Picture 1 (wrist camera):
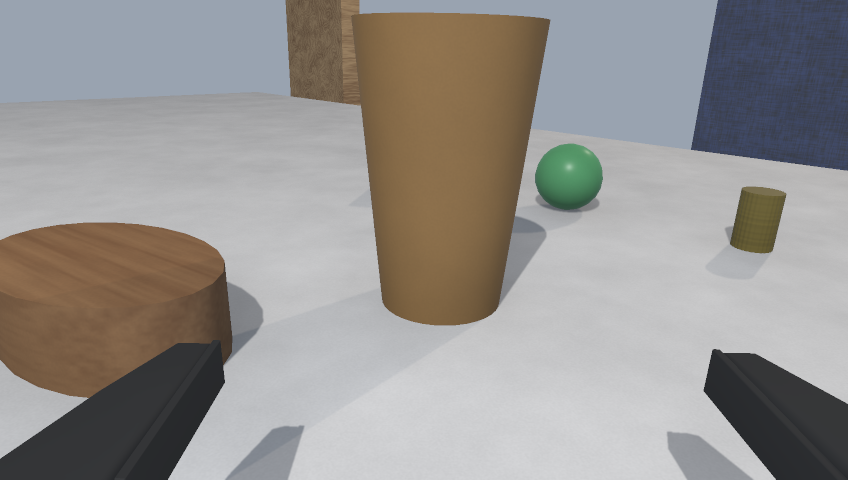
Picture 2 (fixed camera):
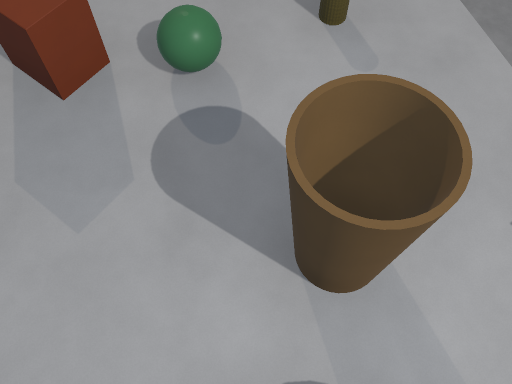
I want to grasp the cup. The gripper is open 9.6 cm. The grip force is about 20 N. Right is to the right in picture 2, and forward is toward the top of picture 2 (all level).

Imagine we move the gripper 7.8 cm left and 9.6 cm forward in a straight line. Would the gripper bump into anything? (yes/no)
yes
